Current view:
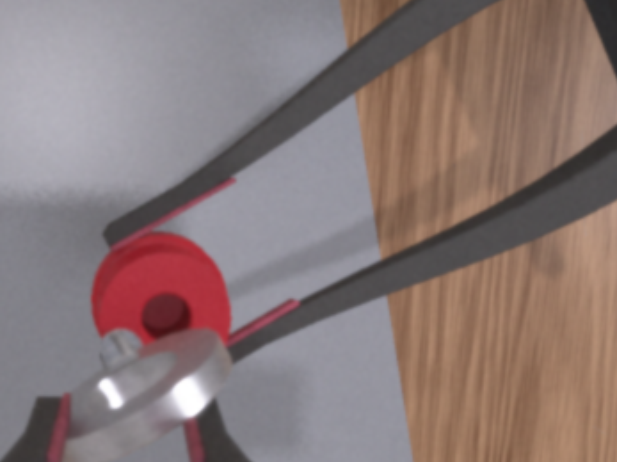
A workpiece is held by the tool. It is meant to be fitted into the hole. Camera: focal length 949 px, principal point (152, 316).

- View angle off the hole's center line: 12°
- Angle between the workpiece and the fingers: 5°
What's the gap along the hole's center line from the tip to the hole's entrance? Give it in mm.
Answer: Can't tell exactly when looking along the axis: probably 0 to 6 mm. A side view would settle it.
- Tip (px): (120, 349)
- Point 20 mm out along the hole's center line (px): (175, 343)
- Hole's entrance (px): (165, 318)
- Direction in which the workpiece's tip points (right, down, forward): [-0.11, -0.20, 0.97]
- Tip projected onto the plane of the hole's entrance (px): (120, 348)
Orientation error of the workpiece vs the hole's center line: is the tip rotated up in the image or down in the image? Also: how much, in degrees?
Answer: 0°
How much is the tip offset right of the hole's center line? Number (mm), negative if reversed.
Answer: -8
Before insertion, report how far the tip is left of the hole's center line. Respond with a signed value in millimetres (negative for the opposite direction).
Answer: 8
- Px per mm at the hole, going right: 5.6
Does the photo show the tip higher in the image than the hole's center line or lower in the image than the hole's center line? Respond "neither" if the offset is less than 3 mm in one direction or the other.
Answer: Lower
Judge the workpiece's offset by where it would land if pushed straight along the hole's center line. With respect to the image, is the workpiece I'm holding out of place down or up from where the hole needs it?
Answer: down
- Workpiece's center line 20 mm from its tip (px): (130, 379)
